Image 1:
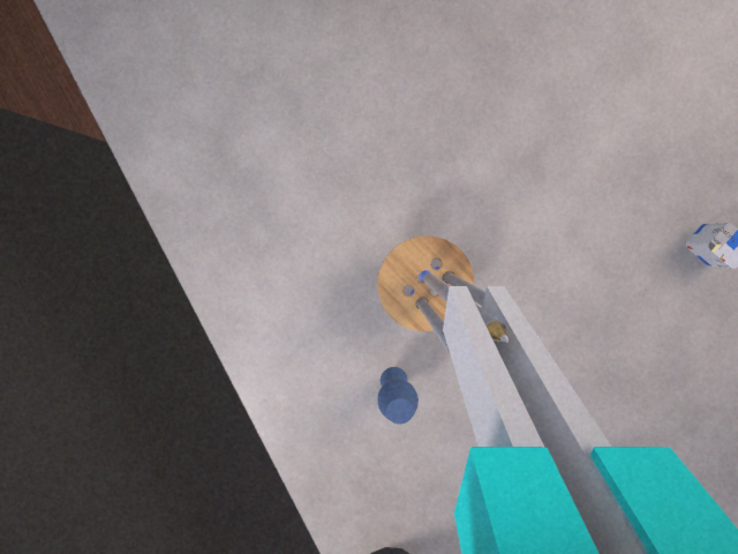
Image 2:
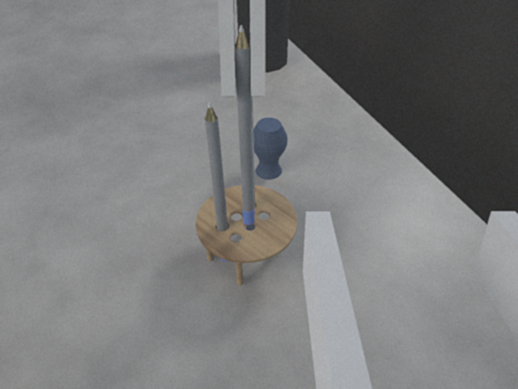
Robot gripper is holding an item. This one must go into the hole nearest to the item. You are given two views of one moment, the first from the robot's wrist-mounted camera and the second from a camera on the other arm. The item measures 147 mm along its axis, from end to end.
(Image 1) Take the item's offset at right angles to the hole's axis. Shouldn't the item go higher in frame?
No

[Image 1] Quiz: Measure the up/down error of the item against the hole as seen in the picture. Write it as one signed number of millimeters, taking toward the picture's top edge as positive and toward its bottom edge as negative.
+3.0 mm

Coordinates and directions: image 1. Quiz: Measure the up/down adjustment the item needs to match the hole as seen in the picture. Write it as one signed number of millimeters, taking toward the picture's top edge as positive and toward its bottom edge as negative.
-3.0 mm
